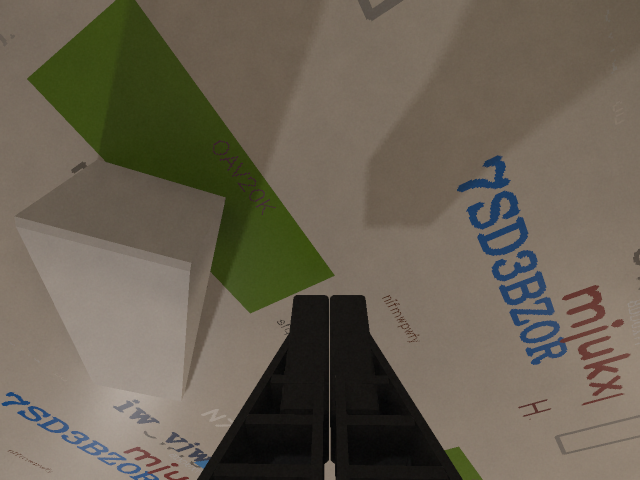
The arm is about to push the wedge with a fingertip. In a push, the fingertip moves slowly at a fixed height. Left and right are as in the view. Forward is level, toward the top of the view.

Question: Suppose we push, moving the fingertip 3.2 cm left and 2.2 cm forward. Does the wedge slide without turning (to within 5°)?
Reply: No

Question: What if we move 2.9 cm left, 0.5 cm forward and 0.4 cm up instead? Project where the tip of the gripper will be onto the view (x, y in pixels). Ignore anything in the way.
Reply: (192, 314)

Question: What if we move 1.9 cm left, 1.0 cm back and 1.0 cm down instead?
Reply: (258, 320)

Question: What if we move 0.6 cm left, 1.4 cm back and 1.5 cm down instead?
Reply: (306, 316)

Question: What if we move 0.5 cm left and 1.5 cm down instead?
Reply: (310, 277)
